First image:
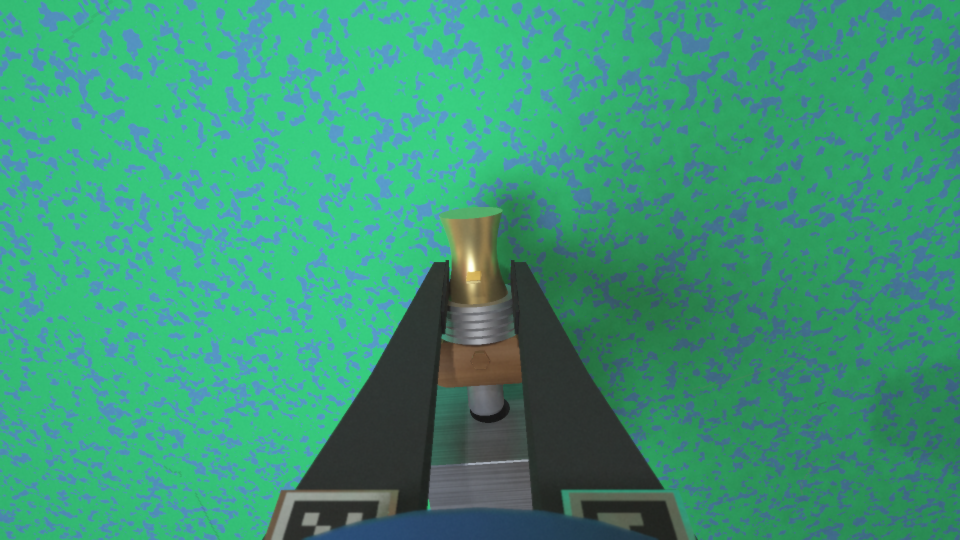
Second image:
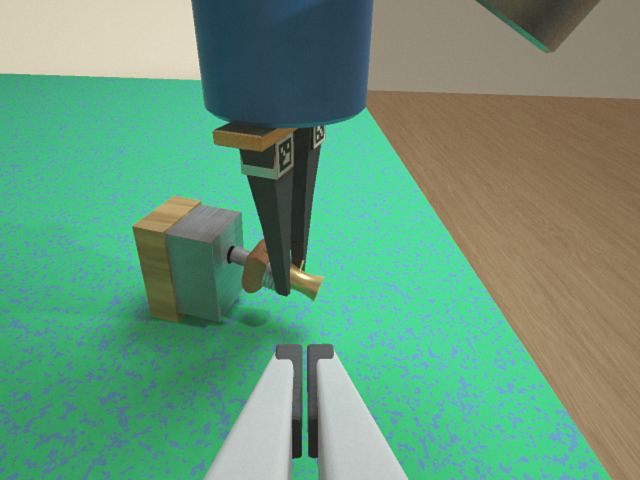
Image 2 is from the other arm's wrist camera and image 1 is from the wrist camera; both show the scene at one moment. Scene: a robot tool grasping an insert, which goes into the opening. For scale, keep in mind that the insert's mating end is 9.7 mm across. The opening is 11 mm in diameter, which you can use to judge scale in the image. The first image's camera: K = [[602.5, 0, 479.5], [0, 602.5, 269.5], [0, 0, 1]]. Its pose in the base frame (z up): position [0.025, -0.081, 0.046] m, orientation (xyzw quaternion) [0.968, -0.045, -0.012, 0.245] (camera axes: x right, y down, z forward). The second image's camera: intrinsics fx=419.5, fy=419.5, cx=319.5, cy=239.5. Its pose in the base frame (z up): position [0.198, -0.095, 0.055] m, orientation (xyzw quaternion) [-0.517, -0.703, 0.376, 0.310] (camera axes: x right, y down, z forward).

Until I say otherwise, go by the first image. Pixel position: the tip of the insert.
(486, 407)
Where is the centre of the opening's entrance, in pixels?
(489, 408)
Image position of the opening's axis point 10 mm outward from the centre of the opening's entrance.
(486, 380)
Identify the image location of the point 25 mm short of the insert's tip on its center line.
(479, 321)
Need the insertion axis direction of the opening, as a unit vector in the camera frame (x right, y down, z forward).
[0.09, 0.88, 0.47]
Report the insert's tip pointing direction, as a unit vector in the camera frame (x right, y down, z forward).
[0.08, 0.96, 0.27]
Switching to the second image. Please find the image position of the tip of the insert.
(233, 253)
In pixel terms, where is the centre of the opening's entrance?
(231, 254)
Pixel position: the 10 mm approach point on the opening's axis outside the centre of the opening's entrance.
(247, 258)
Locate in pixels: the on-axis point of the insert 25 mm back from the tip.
(272, 269)
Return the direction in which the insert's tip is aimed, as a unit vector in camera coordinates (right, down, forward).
[-0.92, -0.37, 0.10]
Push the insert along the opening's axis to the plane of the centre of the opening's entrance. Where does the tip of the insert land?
(231, 252)
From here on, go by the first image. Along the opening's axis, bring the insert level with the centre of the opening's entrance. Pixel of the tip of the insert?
(487, 410)
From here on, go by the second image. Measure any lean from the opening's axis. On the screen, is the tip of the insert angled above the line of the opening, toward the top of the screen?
Yes
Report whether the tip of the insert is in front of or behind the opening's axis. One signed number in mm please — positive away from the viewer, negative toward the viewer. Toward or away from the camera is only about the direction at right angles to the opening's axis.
0
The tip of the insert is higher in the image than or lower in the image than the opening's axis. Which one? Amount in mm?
Higher, 1 mm
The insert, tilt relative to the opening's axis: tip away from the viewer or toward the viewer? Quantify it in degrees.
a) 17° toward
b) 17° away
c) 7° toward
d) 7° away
c
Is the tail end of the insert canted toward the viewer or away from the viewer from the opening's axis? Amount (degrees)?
Away, 7°
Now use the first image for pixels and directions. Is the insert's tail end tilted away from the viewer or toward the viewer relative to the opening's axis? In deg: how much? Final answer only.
Away, 13°
